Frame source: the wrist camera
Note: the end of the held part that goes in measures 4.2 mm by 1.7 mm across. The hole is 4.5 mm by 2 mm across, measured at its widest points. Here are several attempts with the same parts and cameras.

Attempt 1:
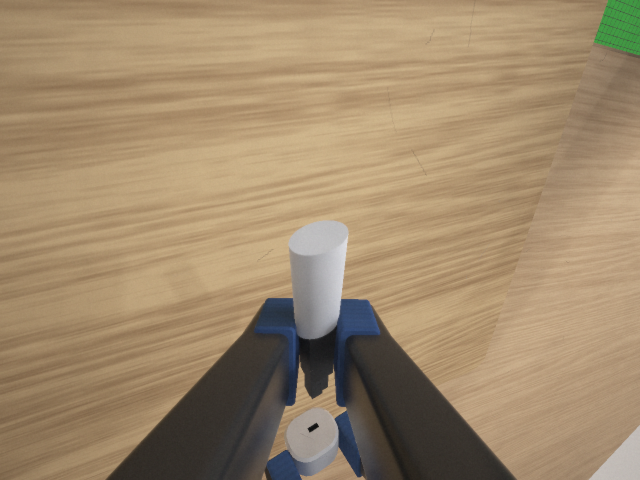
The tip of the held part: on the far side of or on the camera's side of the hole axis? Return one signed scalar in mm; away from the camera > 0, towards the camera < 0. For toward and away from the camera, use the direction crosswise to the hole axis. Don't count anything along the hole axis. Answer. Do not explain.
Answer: 1
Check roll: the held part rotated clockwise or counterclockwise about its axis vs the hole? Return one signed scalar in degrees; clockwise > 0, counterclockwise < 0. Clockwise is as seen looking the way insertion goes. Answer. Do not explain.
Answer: 1
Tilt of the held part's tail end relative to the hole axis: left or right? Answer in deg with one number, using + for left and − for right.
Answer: -1
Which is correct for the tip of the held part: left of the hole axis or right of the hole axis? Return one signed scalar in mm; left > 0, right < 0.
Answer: -2
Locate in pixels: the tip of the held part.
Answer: (316, 394)
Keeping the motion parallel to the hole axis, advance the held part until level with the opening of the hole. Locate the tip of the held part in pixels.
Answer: (317, 424)
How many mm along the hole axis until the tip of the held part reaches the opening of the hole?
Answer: 25 mm

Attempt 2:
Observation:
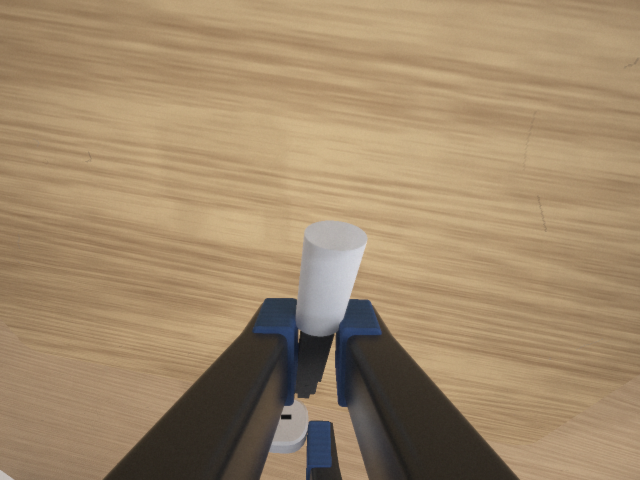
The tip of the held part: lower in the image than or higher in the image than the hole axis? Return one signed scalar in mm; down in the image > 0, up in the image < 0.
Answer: 0
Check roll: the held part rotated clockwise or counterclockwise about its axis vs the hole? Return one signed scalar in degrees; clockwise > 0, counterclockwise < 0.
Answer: 0
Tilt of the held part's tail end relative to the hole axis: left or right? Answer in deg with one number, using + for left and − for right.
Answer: -3
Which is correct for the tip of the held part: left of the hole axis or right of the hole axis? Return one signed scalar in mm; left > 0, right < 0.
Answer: -7
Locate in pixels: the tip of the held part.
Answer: (303, 395)
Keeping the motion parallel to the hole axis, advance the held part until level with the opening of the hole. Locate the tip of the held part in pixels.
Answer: (302, 416)
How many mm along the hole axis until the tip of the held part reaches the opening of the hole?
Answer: 26 mm

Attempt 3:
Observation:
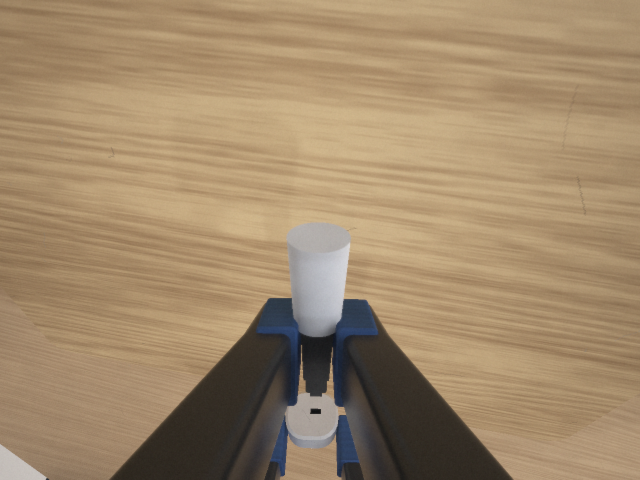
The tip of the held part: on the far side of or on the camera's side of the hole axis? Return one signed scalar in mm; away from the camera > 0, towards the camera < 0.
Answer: 0
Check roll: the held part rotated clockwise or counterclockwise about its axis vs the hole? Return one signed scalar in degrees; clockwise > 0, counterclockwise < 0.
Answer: 0
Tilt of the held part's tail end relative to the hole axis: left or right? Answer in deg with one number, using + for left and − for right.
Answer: 0
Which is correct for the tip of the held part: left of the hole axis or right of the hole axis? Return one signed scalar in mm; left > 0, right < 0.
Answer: 0
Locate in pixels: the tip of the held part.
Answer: (315, 394)
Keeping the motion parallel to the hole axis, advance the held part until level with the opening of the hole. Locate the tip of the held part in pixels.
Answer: (315, 411)
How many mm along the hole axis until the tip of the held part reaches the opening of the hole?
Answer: 21 mm

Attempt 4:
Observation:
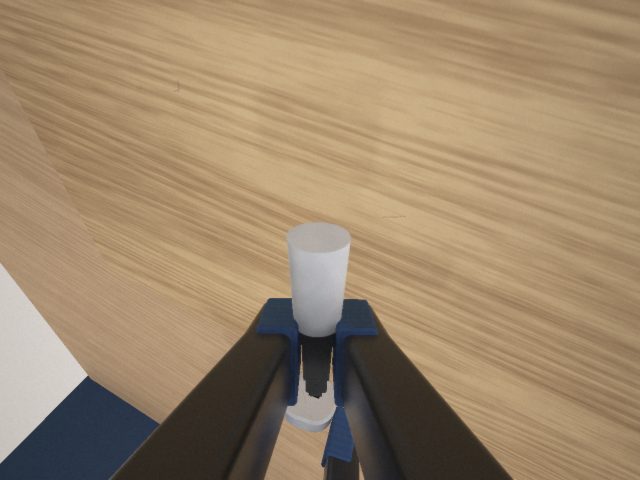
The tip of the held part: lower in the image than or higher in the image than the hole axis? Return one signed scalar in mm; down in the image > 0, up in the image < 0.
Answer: 2
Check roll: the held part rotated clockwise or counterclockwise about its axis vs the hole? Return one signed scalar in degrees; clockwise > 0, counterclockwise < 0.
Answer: -16
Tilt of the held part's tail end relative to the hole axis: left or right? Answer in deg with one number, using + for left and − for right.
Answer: 2
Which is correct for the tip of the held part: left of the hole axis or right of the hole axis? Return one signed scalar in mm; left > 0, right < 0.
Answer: 0
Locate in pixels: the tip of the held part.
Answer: (315, 394)
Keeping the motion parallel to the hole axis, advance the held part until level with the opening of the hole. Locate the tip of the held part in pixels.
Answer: (315, 400)
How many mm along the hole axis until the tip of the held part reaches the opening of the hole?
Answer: Can't tell exactly when looking along the axis: about 0 to 15 mm. A look from the side would help.

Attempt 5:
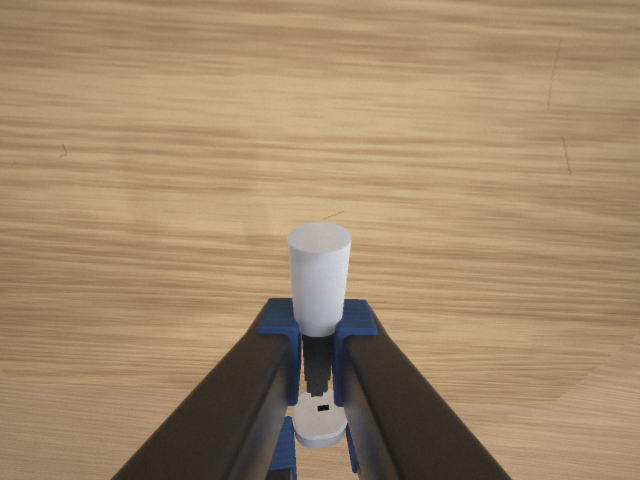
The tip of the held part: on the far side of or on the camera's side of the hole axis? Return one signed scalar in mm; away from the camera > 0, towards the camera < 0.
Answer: 1
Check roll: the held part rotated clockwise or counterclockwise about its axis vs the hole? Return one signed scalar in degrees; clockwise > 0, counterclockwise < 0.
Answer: 6
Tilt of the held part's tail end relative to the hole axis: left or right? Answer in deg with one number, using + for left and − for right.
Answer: 0
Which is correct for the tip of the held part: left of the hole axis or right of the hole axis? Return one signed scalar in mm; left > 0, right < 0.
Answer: 3
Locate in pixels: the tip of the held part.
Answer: (316, 394)
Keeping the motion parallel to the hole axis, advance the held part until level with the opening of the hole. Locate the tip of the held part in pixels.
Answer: (316, 403)
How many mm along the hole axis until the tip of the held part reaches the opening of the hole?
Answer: 11 mm

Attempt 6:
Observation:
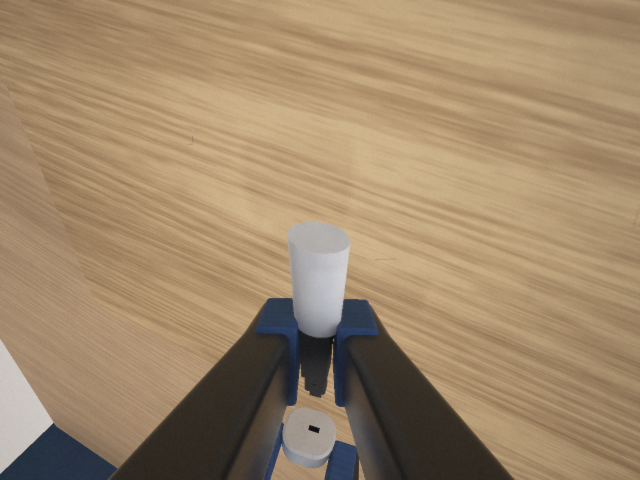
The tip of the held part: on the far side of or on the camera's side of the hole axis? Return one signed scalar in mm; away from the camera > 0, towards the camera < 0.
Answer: 4
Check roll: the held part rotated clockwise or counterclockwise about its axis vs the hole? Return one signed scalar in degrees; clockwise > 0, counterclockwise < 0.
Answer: -1
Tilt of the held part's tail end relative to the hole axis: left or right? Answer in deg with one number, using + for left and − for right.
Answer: 4
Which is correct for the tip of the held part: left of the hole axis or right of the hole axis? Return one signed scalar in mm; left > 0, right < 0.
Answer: 2
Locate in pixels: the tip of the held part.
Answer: (315, 394)
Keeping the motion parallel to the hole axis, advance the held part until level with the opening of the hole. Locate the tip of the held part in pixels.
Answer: (310, 417)
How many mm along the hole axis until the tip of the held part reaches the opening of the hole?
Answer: 25 mm

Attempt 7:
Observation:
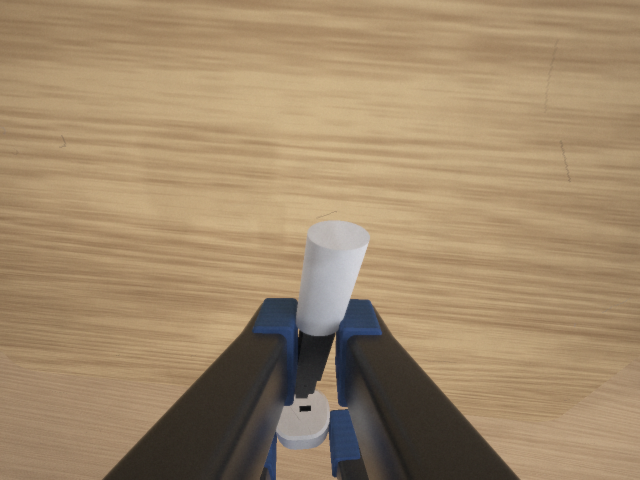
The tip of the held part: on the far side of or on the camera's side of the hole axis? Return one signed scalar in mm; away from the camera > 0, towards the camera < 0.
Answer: 1
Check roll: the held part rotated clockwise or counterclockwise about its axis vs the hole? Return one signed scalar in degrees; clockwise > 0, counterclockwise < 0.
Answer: 0
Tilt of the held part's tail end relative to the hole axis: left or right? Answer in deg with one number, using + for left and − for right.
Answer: -6
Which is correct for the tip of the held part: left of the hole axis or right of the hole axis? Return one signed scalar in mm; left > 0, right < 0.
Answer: 1
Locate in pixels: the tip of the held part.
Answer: (301, 396)
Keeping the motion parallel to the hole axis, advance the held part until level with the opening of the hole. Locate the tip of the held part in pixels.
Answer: (302, 404)
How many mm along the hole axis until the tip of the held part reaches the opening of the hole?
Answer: 10 mm

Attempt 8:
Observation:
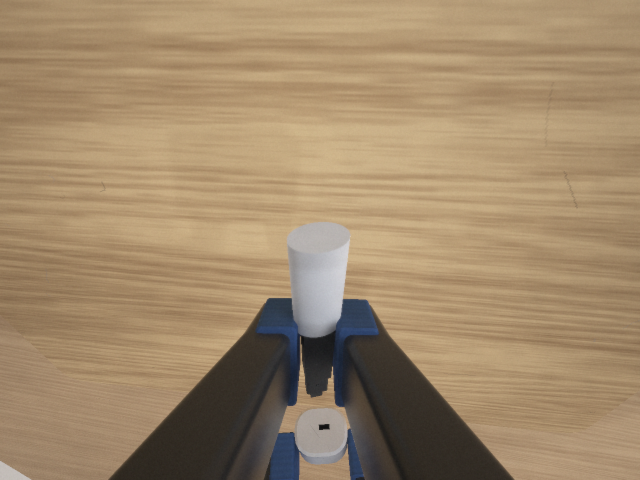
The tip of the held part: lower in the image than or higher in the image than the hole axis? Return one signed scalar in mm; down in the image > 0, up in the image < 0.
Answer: -5
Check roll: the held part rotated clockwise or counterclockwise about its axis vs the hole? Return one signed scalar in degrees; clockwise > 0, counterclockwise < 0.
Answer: -9
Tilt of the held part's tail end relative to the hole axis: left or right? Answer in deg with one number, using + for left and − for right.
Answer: -4
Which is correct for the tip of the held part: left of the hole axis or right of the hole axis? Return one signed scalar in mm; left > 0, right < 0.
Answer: 2
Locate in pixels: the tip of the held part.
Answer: (316, 394)
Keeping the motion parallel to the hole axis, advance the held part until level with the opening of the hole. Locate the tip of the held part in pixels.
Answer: (319, 414)
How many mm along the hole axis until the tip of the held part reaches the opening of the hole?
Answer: Can't tell exactly when looking along the axis: about 15 to 32 mm. A look from the side would help.
